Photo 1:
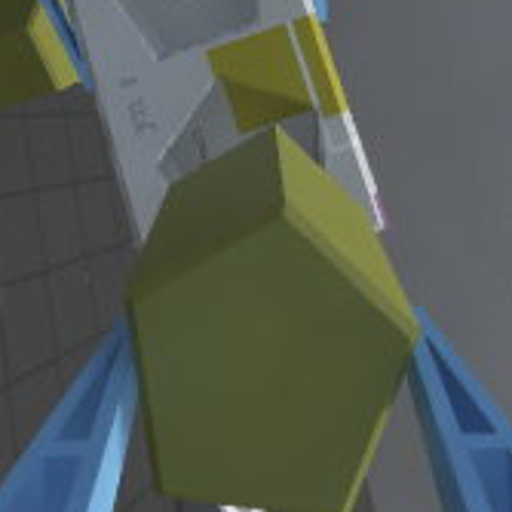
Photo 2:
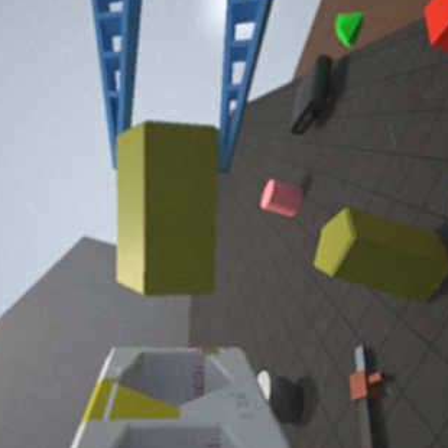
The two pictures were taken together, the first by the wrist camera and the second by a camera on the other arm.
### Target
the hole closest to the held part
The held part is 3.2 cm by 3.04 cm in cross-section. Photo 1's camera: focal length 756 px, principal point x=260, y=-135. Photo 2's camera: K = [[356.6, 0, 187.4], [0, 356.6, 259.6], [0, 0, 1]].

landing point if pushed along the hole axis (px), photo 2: x=169, y=364
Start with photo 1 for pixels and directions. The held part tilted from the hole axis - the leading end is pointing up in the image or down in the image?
up
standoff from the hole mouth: 0.026 m
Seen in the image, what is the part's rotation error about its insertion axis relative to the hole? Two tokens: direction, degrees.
clockwise 25.5
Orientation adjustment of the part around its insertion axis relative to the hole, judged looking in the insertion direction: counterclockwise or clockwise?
counterclockwise
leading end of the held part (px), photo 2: x=170, y=286
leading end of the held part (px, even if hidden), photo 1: x=262, y=228
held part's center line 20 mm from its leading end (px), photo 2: x=171, y=221
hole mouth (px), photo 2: x=175, y=371
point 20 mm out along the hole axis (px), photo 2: x=176, y=309
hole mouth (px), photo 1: x=246, y=167
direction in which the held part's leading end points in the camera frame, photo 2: [-0.02, 0.99, 0.13]
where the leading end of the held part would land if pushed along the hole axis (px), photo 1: x=263, y=191
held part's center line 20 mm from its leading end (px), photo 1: x=264, y=275
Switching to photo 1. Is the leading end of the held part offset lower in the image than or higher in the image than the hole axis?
lower
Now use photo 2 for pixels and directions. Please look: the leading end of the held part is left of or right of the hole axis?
left
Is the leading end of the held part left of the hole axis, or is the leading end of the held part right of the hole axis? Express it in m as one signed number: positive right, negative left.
-0.002
